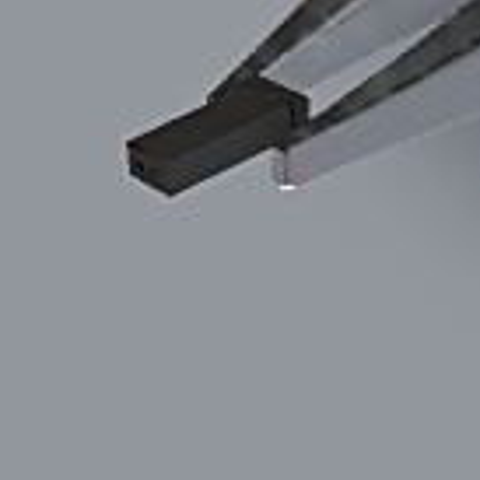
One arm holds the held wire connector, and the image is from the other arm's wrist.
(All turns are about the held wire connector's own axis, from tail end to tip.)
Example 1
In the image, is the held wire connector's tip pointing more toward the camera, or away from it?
toward
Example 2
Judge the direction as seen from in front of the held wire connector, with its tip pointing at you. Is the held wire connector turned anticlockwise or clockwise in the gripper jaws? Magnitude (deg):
10 degrees anticlockwise
